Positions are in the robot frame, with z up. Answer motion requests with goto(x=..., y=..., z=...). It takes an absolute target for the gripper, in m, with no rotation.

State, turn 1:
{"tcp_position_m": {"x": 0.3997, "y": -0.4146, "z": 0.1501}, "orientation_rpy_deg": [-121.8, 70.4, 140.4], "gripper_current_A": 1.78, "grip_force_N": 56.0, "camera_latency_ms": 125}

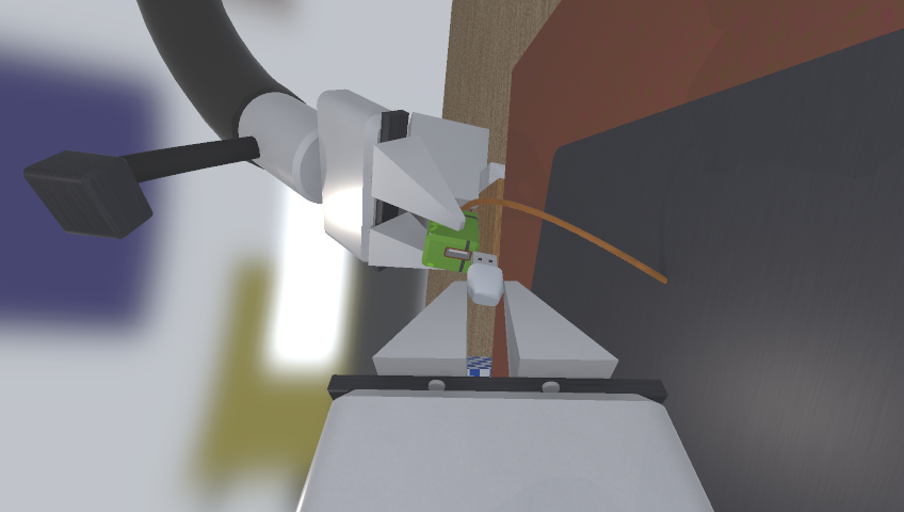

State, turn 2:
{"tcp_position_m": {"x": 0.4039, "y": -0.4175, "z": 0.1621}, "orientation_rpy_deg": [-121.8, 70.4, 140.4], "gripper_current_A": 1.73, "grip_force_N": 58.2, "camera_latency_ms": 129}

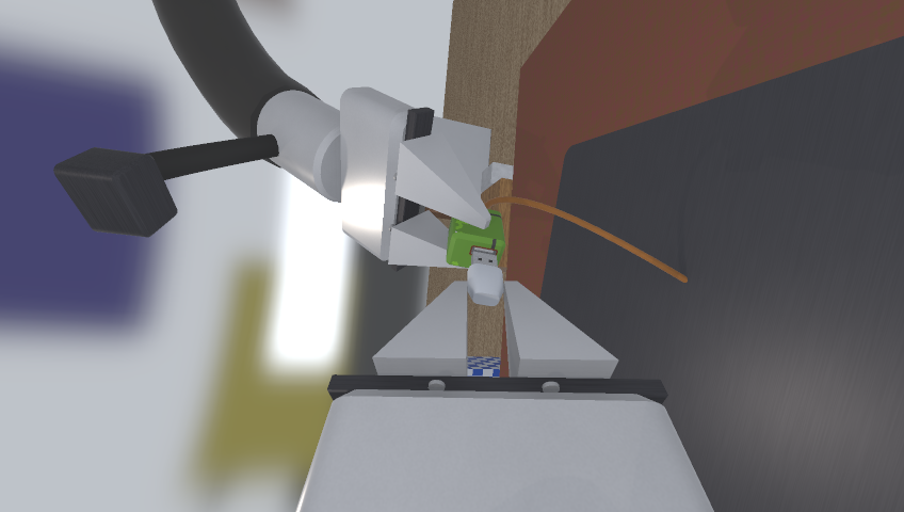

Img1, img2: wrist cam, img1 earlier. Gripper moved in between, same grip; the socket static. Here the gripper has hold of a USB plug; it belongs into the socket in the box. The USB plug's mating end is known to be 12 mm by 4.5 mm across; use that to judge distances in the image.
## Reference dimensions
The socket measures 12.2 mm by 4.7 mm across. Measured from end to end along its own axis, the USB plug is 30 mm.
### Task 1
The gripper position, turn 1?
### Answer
{"x": 0.3997, "y": -0.4146, "z": 0.1501}

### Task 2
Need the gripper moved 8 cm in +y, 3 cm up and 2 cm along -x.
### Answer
goto(x=0.3839, y=-0.3375, z=0.1921)
